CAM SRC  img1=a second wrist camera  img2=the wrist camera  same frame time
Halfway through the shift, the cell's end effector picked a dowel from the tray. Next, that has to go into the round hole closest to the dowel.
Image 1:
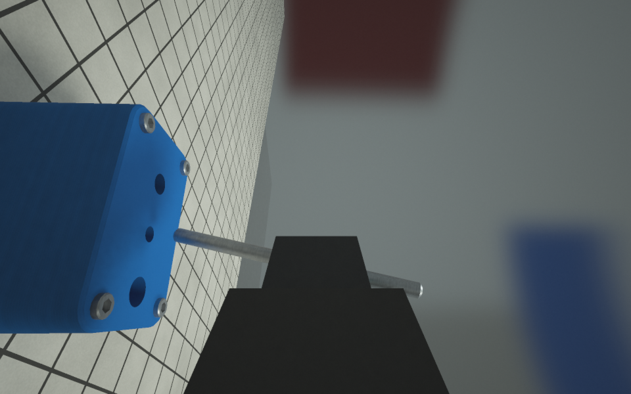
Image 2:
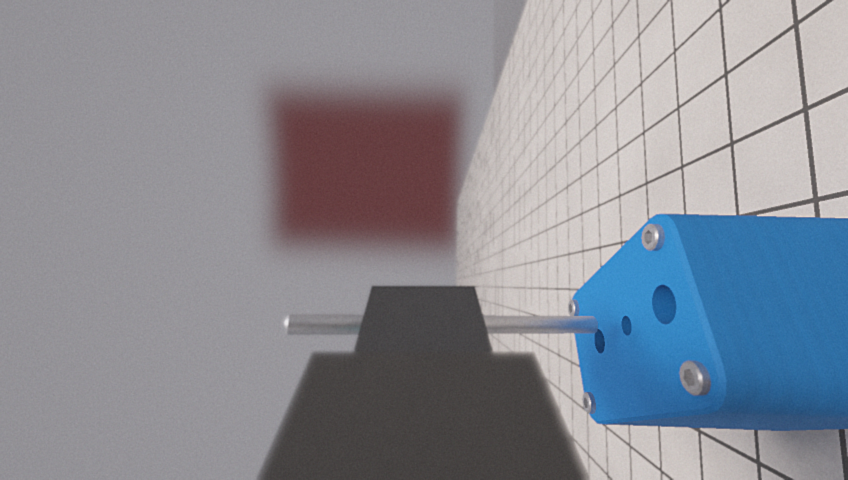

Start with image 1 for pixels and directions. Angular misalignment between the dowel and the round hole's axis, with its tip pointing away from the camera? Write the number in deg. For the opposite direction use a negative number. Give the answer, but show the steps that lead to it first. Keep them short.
If it were straight, the dowel would be seen about 67° from end-on
It's seen about 59° from end-on
Its rear end leans 67 - 59 = 8° closer to the camera, so its tip points farther from the camera
=> 8
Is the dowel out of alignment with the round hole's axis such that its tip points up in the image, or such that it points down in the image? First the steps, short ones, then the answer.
Tip at (175, 234)
50 mm back along its center line: (345, 273)
If it were straight, that would be at (347, 235)
The difference has a component of 36.7 px down in the image
At about 3.61 px/mm, that's 36.7 / 3.61 = 10.2 mm
Its rear end leans asin(10.2 / 50) = 12° that way, so its tip points up in the image
=> Up
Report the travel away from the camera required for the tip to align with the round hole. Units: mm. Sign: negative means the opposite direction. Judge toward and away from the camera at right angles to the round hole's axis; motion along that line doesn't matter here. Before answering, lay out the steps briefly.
Image 1: tip at (175, 234), round hole at (149, 234)
Image 2: tip at (594, 324), round hole at (626, 325)
Let g be the gap along the axis, d the offset away from image 1's camera, and s the offset downward in image 1
s ≈ 0.0 mm
In image 1 it looks 6.6 mm out along the axis: 0.89 g + 0.46 d = 6.6
In image 2 it looks 0.0 mm across the axis (down is positive): -0.87 d - 0.5 s = 0.0
Solving: g = 7.4 mm, d = 0.0 mm
=> 0.0
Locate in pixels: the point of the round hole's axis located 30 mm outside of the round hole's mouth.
(253, 234)
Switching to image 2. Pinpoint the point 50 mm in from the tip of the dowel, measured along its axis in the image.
(385, 324)
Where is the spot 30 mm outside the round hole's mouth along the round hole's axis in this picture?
(499, 321)
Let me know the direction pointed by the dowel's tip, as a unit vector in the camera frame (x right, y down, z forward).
[0.97, 0.06, 0.23]
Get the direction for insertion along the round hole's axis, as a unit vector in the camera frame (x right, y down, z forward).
[1.00, 0.03, -0.02]
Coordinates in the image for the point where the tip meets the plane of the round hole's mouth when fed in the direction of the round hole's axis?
(626, 325)
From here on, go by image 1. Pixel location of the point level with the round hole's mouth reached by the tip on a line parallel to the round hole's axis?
(149, 234)
